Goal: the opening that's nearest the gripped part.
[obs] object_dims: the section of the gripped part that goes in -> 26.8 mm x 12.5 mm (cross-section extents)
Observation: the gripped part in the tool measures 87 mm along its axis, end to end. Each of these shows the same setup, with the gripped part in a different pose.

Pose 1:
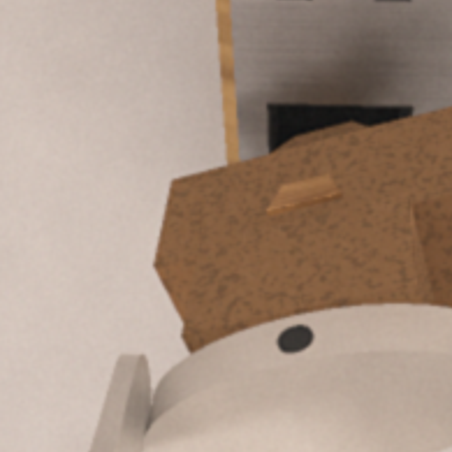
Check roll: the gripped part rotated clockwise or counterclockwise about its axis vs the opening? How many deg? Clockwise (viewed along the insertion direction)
17° counterclockwise
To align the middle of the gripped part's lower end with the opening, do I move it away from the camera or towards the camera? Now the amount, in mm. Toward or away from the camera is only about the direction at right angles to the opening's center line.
1 mm away
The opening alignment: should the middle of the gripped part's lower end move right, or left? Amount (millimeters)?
3 mm right
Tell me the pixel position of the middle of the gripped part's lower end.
(327, 141)
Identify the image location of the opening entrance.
(339, 142)
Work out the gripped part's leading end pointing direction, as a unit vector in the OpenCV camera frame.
[0.01, -0.71, 0.71]

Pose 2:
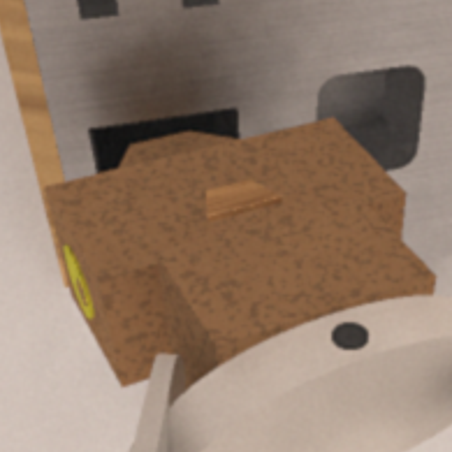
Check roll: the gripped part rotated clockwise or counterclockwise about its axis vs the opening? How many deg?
0°
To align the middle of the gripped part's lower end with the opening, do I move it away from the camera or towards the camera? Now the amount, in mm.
3 mm away
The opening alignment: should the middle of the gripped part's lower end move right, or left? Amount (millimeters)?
1 mm right
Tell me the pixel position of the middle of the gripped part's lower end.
(162, 151)
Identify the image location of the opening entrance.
(169, 155)
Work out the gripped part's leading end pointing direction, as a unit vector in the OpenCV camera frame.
[-0.46, -0.65, 0.60]

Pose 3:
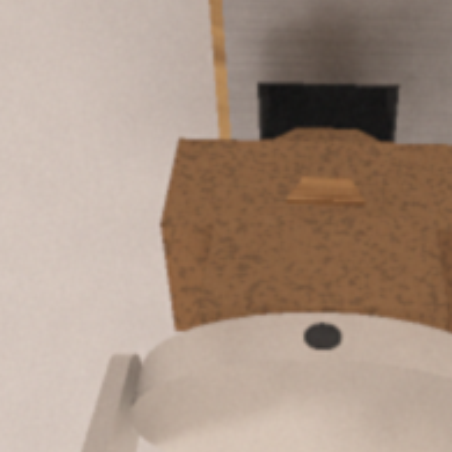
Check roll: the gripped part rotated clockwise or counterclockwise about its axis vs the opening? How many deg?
0°
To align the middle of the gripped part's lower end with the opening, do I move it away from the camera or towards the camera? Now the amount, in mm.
0 mm
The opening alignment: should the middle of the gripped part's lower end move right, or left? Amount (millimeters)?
0 mm
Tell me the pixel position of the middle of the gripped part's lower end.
(327, 141)
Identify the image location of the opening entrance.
(327, 120)
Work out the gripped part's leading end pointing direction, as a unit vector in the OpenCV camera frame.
[0.01, -0.71, 0.71]
